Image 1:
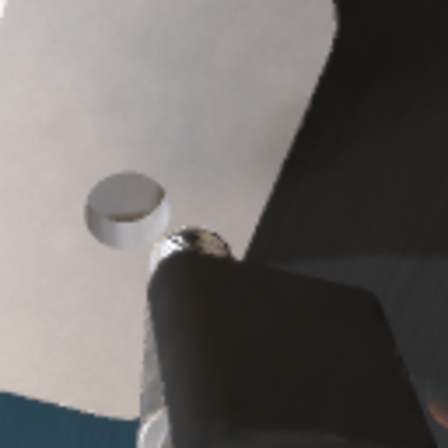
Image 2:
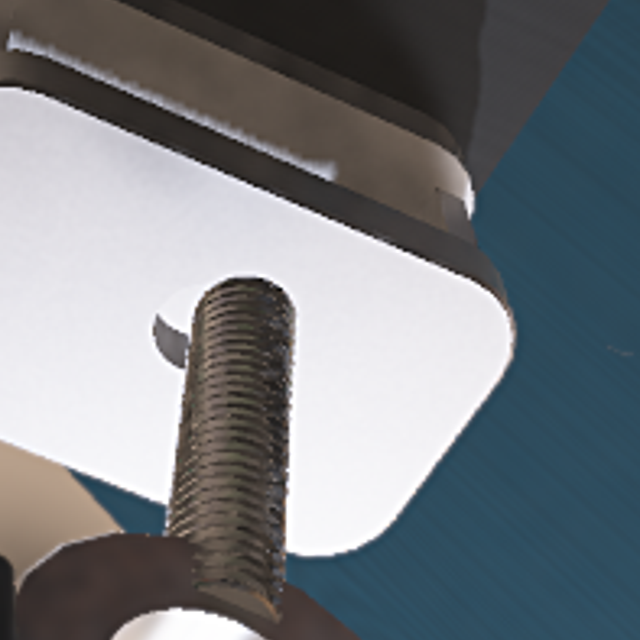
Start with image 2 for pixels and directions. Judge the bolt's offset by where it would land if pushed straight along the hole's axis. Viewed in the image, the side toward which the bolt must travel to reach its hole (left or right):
Left
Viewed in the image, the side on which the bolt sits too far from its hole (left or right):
Right
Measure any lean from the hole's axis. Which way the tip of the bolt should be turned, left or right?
It should be turned to the left.
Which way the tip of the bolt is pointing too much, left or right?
It points too much to the right.
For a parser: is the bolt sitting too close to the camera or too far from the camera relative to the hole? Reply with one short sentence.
It is too close to the camera.
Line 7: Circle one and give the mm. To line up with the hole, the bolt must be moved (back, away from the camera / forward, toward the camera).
Back, away from the camera, 5.3 mm
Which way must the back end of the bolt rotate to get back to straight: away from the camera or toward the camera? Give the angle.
Toward the camera, 2.4°
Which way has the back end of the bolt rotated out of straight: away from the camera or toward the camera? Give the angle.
Away from the camera, 2.4°
